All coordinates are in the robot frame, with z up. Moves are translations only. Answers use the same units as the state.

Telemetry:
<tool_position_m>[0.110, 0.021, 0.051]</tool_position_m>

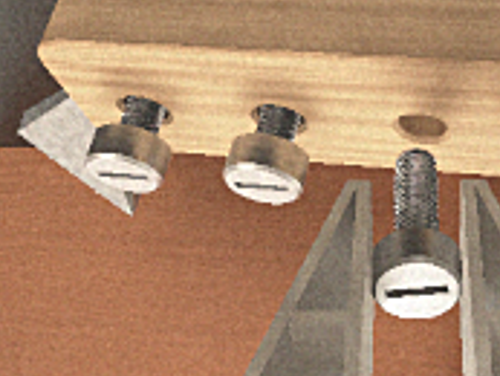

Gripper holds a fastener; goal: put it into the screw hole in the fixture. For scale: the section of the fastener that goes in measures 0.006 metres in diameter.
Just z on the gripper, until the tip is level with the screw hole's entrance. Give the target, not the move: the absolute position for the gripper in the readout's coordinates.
[0.110, 0.021, 0.046]
